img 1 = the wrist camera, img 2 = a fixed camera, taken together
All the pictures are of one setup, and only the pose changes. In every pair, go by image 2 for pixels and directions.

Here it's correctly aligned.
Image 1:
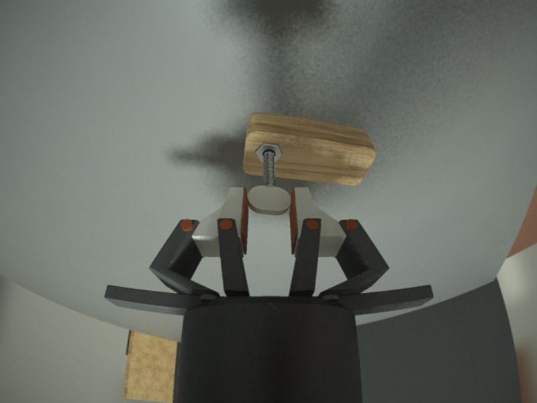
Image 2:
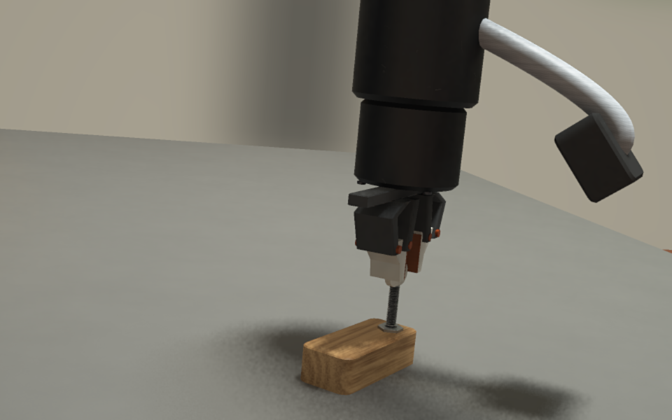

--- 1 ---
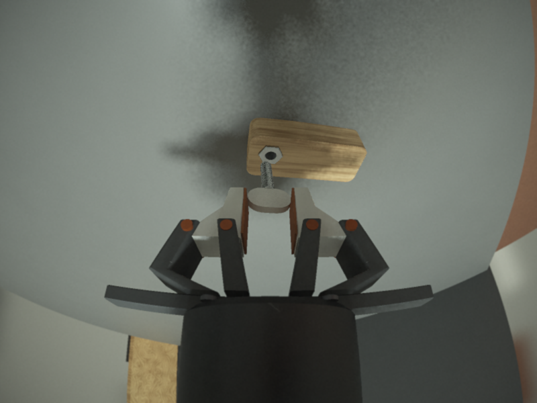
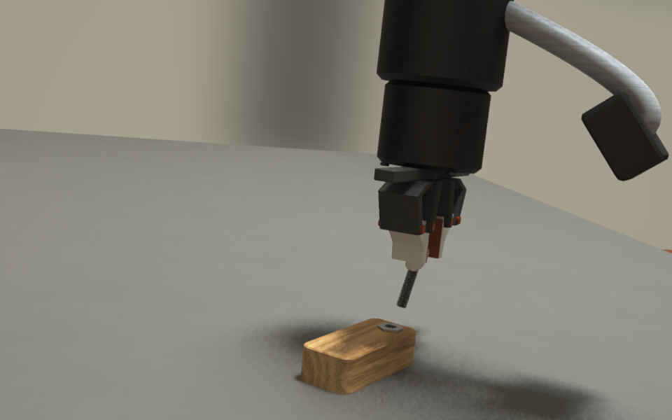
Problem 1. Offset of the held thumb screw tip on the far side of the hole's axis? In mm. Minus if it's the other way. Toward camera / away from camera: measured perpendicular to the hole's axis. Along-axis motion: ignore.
1.9

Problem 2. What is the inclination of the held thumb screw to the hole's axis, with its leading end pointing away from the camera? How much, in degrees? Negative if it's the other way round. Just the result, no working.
5

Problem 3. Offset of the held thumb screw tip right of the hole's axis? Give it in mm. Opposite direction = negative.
4.7

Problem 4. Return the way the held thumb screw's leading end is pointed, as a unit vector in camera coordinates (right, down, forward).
[-0.28, 0.92, 0.27]

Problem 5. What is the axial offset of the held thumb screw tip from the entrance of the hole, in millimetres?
11.9 mm

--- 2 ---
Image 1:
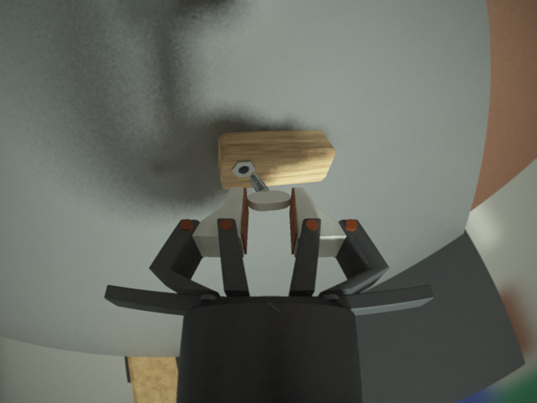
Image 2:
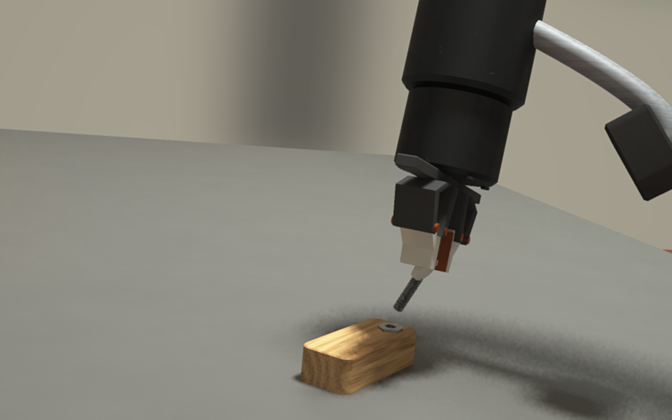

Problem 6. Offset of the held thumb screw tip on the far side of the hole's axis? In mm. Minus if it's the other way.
-5.2

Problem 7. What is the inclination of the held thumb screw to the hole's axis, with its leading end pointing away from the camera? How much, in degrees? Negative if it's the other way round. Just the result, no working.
13

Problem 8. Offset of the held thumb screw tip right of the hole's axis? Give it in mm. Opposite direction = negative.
2.8

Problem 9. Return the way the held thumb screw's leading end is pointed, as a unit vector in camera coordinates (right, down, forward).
[-0.47, 0.79, 0.39]

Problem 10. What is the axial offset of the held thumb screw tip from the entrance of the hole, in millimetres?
11.9 mm

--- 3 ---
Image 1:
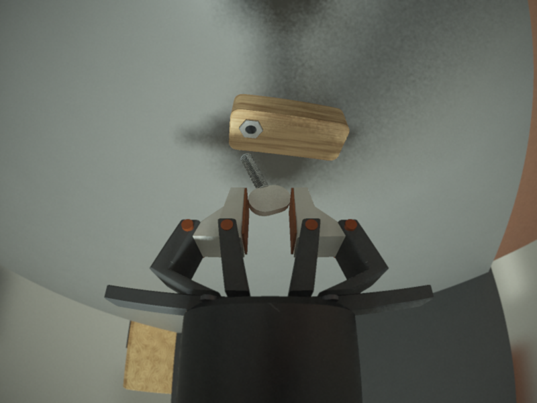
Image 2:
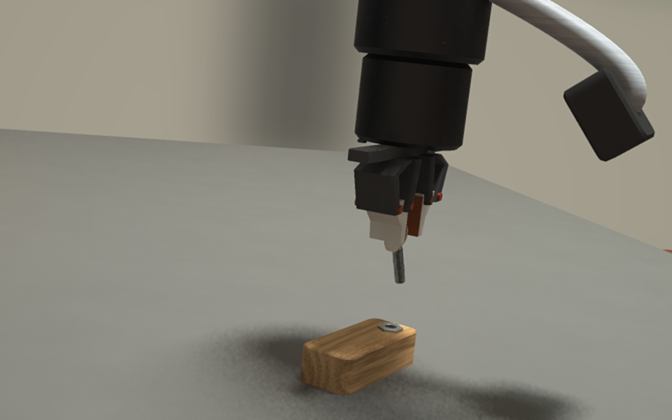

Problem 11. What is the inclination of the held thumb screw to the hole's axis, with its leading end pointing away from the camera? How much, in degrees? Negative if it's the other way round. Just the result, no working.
22

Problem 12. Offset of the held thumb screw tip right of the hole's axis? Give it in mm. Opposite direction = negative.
2.7

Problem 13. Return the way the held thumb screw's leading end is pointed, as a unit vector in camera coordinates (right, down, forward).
[0.11, 0.85, 0.51]

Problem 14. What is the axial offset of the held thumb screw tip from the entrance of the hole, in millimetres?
26.6 mm

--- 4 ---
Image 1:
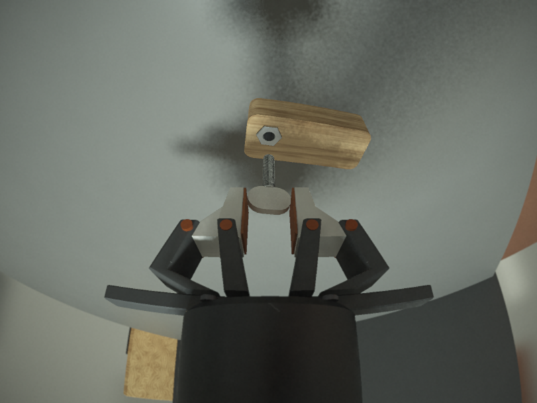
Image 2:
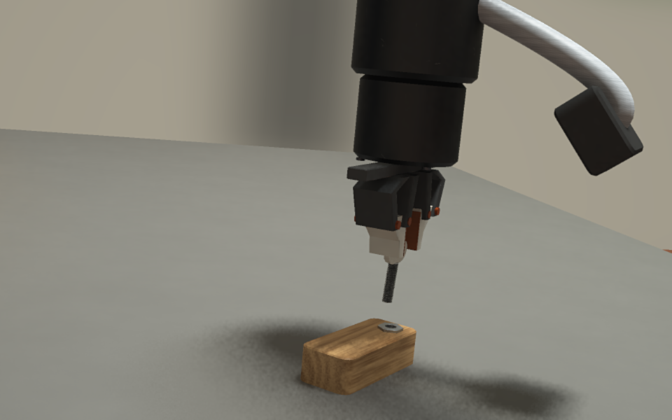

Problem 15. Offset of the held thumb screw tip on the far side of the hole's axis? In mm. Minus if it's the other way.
1.6

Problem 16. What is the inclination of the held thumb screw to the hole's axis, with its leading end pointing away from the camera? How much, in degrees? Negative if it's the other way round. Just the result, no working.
2

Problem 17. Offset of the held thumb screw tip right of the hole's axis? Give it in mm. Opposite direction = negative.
-3.5

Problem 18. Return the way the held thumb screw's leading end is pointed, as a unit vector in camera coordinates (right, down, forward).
[-0.15, 0.97, 0.20]

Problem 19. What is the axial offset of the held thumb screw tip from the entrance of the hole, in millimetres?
13.6 mm

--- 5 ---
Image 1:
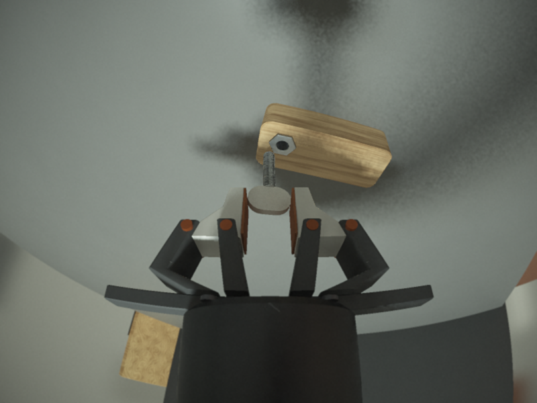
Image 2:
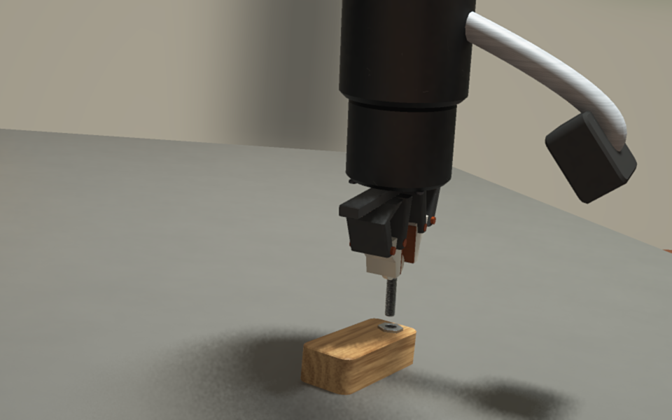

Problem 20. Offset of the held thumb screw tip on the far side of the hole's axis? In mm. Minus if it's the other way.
7.3

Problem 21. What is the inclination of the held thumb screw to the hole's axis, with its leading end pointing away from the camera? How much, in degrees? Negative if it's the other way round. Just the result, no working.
7

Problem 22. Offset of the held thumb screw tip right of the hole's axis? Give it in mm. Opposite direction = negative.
-1.1

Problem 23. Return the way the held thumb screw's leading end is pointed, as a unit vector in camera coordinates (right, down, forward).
[-0.04, 0.96, 0.29]

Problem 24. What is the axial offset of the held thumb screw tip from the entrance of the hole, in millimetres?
4.4 mm
